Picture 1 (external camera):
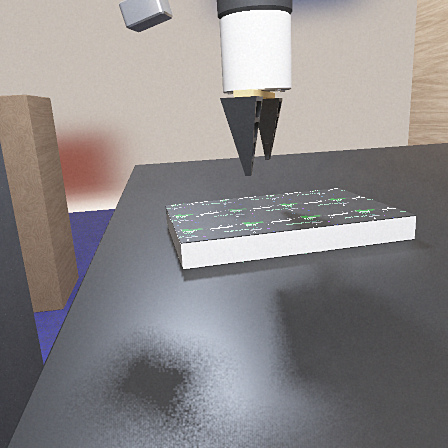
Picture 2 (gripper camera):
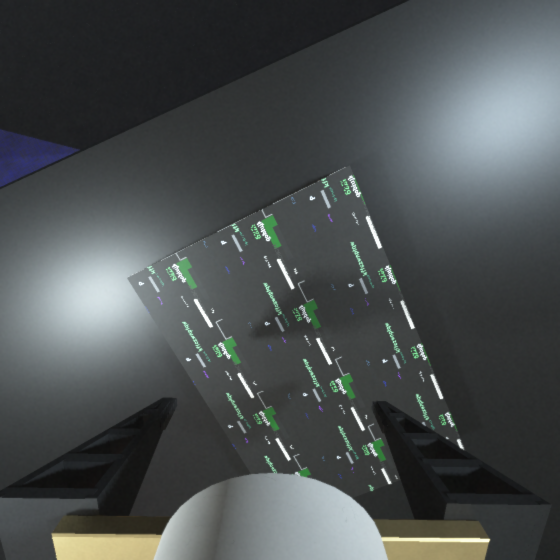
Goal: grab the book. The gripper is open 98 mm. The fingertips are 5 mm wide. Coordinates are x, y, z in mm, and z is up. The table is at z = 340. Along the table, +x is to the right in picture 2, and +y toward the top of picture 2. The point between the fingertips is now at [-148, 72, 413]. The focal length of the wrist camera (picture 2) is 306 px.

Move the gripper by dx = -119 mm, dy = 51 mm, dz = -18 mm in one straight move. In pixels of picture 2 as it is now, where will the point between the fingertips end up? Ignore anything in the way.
[44, 296]

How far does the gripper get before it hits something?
All the way

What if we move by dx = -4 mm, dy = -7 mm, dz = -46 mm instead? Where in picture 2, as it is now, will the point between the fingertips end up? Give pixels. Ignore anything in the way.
[269, 366]

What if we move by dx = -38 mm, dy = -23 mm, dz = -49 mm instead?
[220, 386]

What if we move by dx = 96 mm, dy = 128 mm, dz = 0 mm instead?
[511, 125]

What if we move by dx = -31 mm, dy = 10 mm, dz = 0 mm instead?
[212, 386]
